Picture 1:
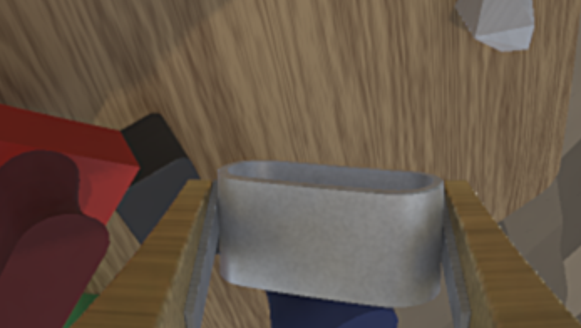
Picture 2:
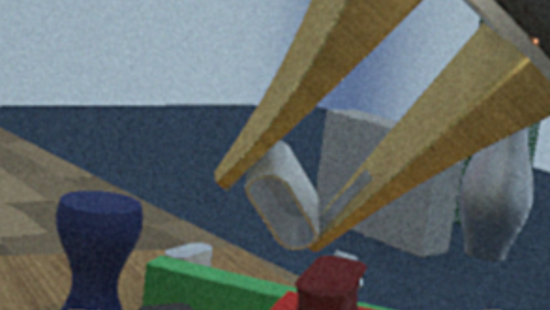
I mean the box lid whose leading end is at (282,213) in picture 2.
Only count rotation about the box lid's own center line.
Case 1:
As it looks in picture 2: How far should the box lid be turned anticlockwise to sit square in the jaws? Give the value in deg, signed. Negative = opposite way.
21

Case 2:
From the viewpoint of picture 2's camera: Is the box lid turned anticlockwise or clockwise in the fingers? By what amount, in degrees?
21° clockwise

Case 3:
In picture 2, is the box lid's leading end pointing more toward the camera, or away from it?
Toward

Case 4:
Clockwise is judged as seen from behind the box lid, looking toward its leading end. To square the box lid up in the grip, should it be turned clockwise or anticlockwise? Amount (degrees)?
21° clockwise

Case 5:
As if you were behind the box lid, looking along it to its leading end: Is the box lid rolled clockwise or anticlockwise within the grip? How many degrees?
21° anticlockwise
